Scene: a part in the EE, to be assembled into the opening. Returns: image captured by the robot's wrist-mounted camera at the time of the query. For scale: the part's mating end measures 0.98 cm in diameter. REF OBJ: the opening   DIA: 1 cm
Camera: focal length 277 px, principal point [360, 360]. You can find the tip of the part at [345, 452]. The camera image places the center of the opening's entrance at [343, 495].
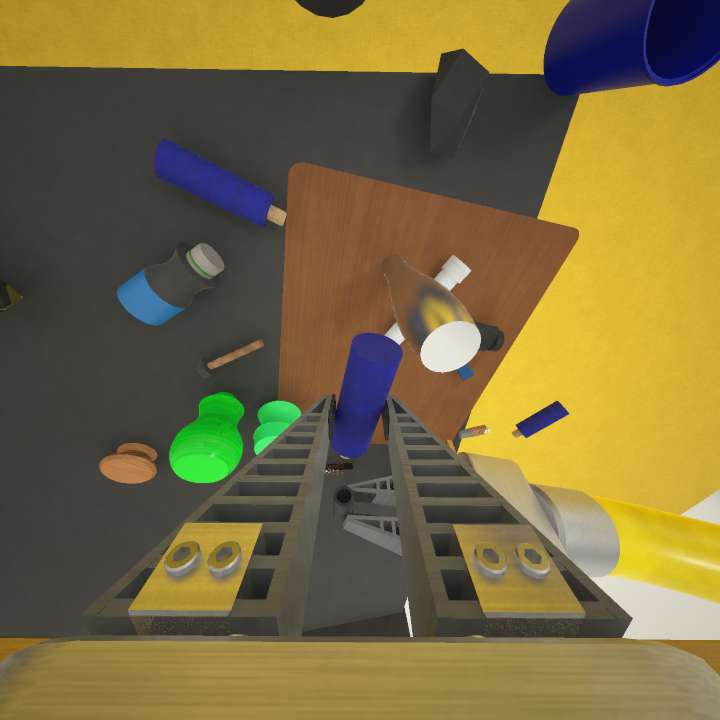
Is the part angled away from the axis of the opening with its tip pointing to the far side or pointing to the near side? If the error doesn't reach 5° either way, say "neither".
neither
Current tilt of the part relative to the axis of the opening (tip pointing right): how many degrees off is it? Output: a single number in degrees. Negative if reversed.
-9
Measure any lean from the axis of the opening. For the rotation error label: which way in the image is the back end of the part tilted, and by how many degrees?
Right, 9°
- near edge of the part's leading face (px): [345, 458]
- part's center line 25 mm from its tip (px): [354, 424]
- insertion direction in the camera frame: [-0.06, 0.80, 0.60]
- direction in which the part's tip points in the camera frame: [-0.21, 0.78, 0.59]
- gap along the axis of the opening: 49.4 mm
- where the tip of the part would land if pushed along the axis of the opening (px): [343, 495]
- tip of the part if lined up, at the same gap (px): [345, 452]
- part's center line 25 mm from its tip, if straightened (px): [347, 423]
